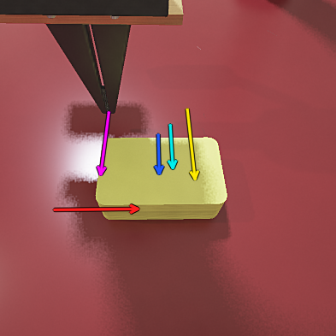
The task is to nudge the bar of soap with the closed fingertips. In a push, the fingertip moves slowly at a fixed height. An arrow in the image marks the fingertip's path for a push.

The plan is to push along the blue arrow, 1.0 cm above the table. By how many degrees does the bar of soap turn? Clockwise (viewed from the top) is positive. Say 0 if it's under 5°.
0
